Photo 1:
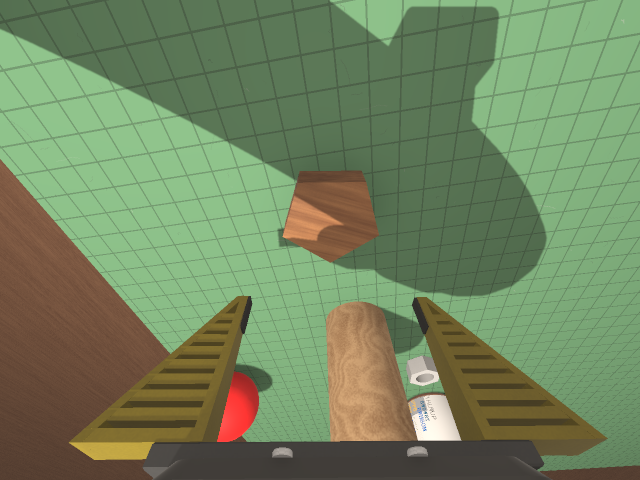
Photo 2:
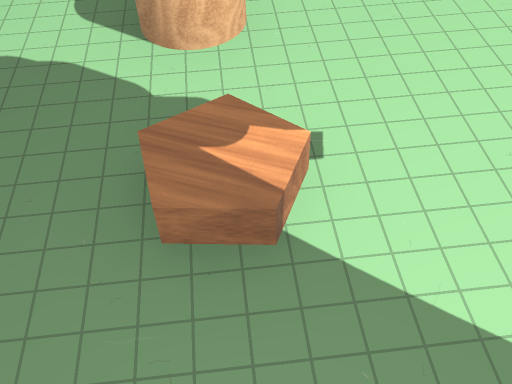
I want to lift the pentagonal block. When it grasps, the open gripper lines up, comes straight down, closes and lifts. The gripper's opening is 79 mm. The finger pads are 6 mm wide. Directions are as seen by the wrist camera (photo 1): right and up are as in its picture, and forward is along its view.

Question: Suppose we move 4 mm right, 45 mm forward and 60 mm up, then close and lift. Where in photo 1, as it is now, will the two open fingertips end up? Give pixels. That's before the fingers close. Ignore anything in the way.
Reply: (275, 193) and (394, 195)

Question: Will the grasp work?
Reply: Yes

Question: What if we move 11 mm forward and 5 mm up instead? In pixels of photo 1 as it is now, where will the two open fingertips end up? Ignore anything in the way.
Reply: (257, 286) and (405, 287)

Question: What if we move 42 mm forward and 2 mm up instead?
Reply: (268, 281) and (389, 282)

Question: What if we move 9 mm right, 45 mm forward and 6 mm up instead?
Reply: (282, 275) and (401, 276)

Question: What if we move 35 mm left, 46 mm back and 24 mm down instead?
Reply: (99, 413) and (355, 412)
